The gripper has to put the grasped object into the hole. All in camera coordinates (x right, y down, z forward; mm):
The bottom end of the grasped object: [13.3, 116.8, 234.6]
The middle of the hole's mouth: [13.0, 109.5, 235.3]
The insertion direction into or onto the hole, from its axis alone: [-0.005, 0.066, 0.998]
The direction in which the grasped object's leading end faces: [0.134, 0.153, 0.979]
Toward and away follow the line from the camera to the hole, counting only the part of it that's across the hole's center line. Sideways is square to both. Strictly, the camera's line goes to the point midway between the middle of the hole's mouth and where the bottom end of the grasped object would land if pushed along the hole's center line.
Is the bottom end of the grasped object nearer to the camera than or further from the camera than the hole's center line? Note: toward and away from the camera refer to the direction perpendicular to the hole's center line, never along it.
further
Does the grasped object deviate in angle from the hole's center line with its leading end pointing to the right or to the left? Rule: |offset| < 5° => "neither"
right
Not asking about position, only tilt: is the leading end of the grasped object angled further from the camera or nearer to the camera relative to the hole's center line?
further
